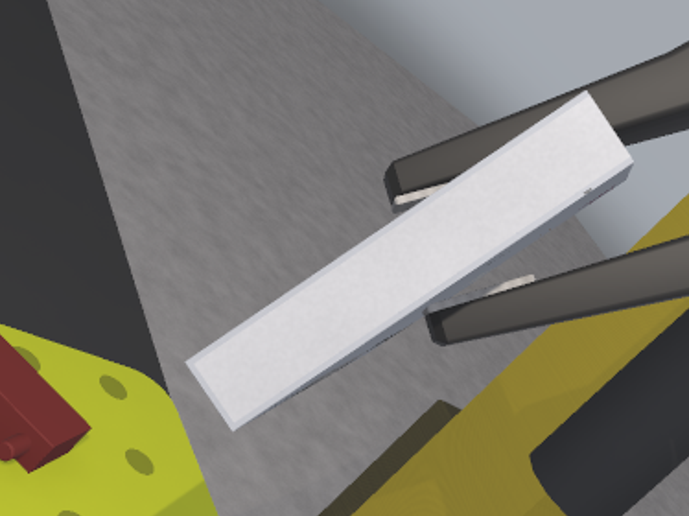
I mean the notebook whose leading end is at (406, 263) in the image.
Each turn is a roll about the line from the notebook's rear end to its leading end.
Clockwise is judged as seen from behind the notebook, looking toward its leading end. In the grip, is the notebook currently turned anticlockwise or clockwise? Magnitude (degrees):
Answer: clockwise, 16.6°
